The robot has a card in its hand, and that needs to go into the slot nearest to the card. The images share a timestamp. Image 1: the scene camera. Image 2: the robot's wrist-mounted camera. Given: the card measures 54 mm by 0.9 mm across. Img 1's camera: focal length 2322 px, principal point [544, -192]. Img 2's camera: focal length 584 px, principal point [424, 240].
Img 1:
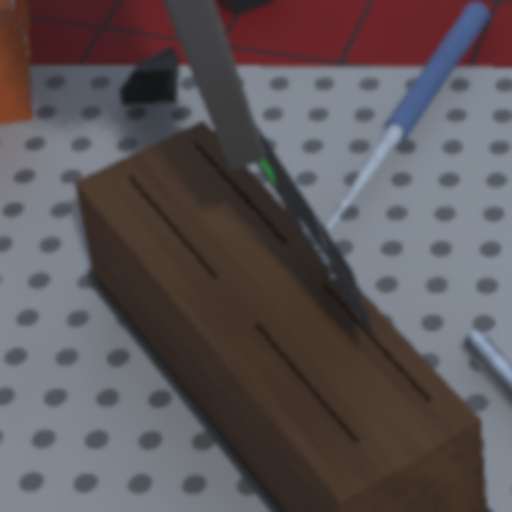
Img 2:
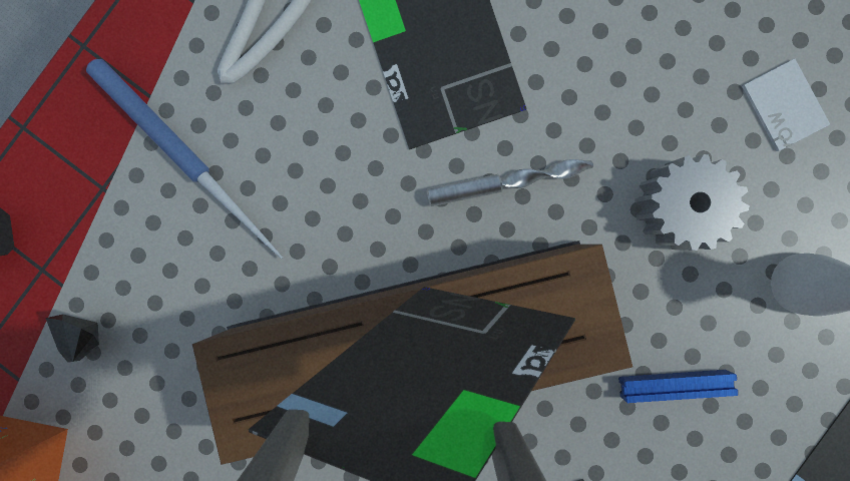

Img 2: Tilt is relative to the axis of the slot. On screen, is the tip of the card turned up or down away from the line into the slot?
up
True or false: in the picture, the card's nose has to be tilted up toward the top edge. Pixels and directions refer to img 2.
False
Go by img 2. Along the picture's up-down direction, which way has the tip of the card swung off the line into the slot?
Upward
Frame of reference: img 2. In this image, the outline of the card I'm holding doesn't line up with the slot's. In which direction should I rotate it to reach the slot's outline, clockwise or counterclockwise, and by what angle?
Counterclockwise, 18°.
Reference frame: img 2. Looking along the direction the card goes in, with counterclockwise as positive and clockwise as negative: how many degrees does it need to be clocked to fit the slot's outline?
18°
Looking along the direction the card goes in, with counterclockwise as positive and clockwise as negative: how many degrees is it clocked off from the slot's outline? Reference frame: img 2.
-18°
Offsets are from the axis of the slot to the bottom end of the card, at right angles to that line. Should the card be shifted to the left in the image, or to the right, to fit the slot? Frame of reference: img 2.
It should be shifted to the right.
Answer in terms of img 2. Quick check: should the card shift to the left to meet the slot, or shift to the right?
It should shift to the right.
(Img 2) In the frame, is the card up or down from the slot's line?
It's down from the line in the frame.
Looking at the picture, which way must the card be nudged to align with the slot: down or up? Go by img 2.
Up
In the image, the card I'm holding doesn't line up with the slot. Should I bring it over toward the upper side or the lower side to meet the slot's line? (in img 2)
upper
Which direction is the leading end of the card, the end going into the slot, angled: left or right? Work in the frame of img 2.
right
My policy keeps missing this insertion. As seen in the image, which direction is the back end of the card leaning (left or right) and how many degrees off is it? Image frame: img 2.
Left, 27 degrees
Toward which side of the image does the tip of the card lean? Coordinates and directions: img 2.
Right
